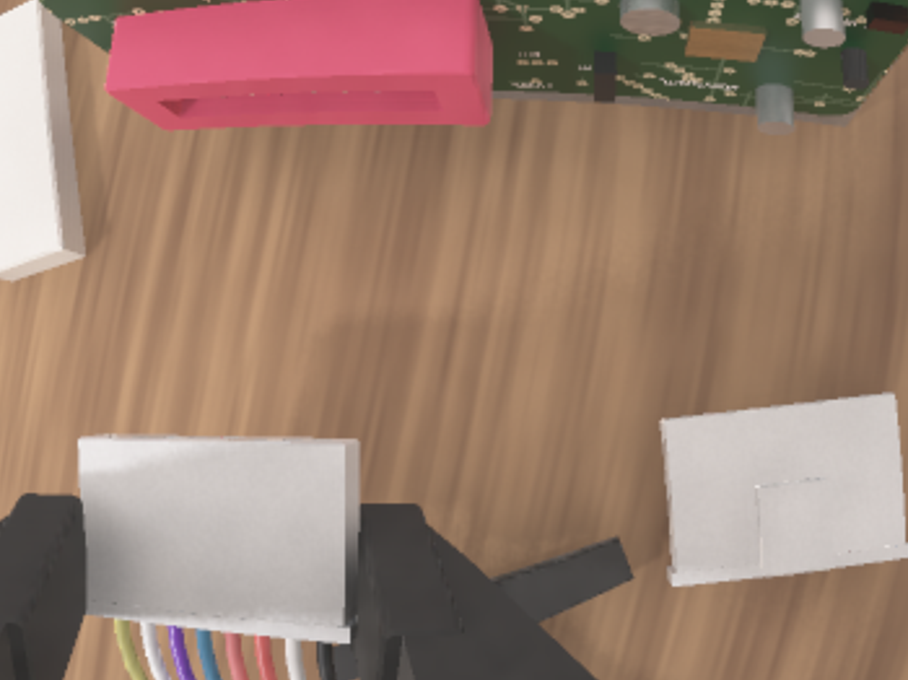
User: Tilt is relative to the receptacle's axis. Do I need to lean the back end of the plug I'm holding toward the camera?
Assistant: Yes.
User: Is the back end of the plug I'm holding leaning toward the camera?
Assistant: No.
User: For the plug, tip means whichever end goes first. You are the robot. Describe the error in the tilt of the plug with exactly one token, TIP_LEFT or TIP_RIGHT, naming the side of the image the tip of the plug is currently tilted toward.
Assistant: TIP_LEFT
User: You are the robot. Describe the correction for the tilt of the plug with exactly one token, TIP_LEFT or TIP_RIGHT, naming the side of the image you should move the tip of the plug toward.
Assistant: TIP_RIGHT
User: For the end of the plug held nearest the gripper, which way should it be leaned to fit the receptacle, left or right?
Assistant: left
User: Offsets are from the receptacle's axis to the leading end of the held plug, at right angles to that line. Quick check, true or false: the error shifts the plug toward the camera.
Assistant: False
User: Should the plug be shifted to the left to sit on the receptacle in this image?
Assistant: No
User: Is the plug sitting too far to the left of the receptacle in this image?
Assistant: Yes
